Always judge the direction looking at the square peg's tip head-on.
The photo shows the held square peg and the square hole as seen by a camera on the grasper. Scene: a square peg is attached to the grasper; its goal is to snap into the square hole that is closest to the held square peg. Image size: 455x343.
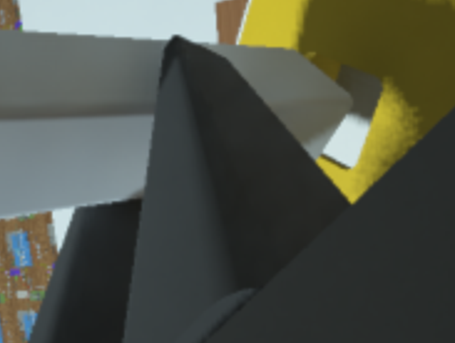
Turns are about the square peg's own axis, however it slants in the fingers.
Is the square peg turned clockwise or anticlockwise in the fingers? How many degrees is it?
9° clockwise
